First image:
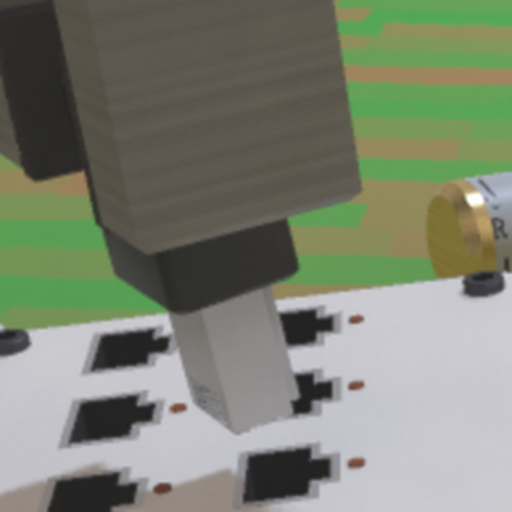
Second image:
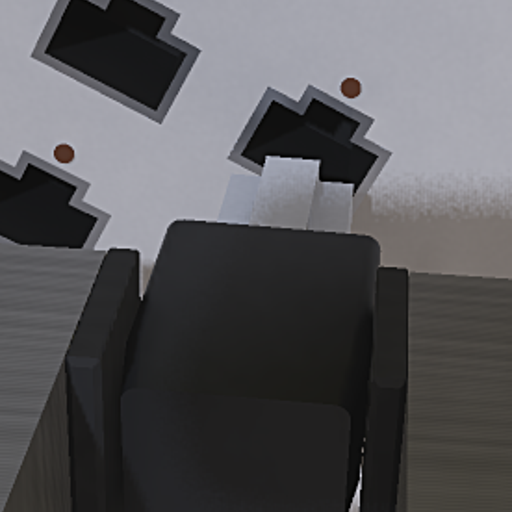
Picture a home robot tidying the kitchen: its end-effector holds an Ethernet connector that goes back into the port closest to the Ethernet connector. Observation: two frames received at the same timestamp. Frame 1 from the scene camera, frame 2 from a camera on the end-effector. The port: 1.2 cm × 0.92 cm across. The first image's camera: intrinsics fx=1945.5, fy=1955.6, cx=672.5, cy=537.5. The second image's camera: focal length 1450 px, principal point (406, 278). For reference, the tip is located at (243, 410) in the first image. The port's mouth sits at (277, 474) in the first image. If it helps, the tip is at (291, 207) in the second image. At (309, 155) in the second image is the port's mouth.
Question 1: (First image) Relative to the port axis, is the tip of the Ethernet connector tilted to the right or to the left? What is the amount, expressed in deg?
4 degrees right

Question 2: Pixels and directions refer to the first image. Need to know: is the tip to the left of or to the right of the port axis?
left

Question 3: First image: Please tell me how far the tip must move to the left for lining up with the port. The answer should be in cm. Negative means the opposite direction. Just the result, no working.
-0.2

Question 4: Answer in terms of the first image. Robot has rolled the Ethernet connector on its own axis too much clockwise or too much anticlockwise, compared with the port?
anticlockwise

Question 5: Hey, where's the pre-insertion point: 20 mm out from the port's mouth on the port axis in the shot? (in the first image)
(244, 299)

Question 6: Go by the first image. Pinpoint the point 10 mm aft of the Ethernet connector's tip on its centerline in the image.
(219, 322)

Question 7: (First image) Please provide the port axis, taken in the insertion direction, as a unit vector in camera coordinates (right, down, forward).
[0.08, 0.88, 0.47]

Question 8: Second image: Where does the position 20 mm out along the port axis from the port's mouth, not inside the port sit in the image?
(294, 249)

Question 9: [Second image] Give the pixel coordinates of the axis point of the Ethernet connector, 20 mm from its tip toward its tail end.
(265, 324)

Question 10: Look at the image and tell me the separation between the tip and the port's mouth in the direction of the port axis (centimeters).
0.8

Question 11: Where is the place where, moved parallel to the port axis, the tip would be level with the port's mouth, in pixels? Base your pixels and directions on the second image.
(297, 173)

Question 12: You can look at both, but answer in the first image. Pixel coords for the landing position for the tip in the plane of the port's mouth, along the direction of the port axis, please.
(256, 477)

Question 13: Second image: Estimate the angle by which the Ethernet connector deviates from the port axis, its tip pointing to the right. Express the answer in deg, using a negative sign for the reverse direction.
1
